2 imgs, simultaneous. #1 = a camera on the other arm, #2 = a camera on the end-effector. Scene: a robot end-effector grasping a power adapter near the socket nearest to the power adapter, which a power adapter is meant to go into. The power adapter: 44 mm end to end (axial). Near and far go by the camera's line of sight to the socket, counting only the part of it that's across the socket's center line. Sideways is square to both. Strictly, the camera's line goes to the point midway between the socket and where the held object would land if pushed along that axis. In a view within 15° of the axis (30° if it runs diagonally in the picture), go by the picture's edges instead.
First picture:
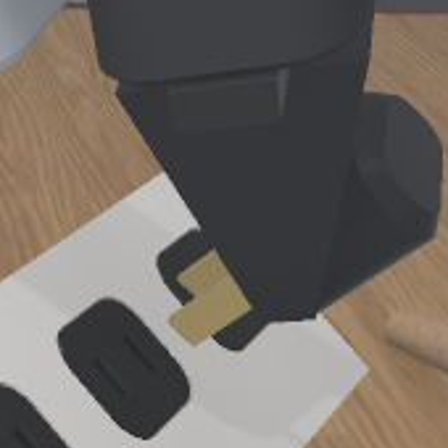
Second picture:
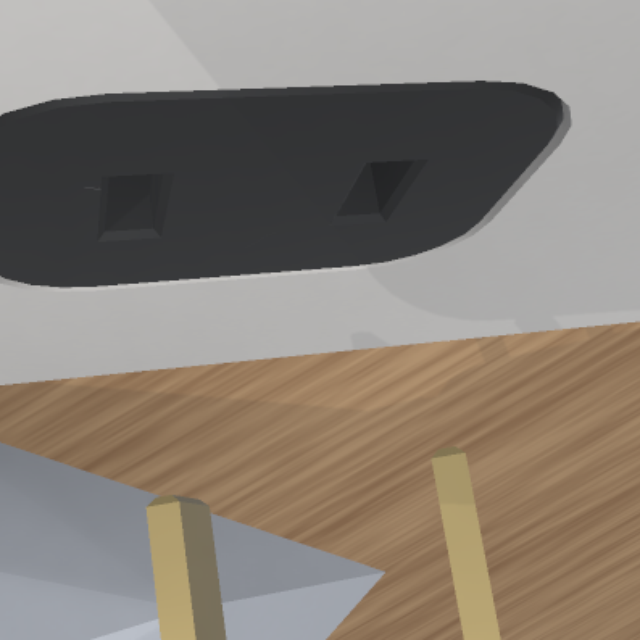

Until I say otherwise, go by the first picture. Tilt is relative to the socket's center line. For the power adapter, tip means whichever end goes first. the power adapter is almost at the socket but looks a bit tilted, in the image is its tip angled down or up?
its tip is angled up.

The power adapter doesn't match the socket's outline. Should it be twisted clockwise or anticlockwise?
clockwise

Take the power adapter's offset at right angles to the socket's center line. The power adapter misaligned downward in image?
No

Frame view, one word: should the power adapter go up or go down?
down

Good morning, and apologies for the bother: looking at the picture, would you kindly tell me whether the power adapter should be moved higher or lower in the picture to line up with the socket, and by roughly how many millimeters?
Lower, by 1.1 mm
